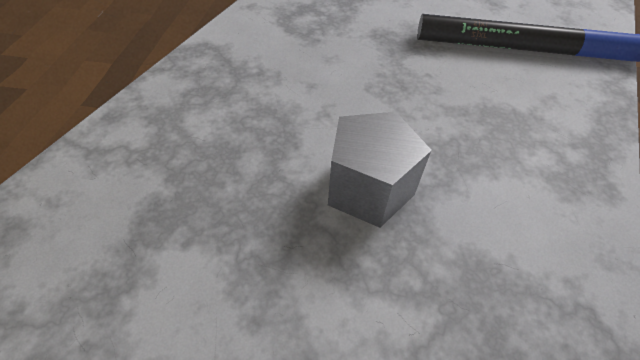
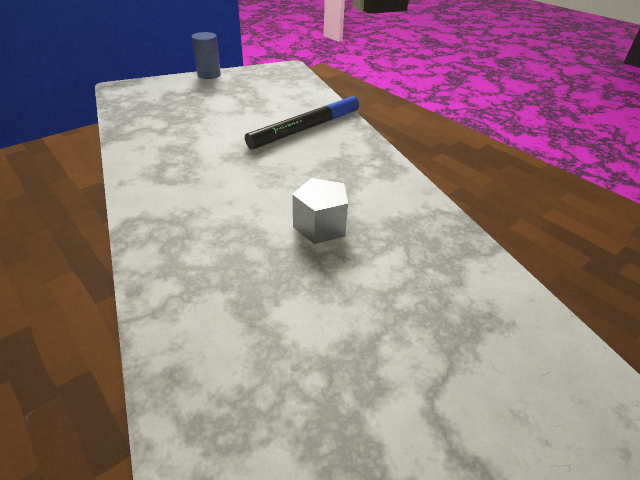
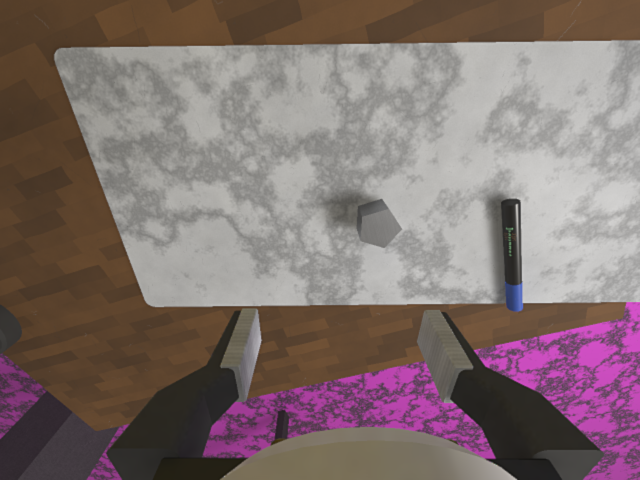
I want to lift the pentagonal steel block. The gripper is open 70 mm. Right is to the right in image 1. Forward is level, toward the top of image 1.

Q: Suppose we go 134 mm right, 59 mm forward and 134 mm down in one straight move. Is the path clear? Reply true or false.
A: true
